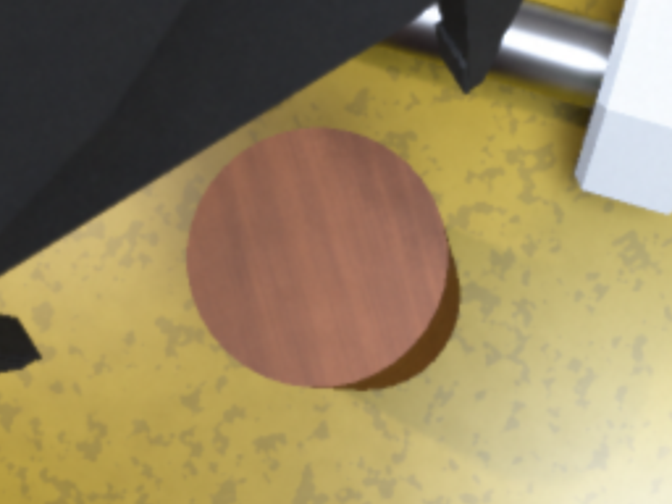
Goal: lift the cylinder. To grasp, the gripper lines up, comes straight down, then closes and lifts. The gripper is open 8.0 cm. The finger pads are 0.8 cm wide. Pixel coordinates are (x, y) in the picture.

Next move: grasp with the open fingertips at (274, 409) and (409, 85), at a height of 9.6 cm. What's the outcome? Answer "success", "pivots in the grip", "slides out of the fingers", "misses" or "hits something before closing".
success
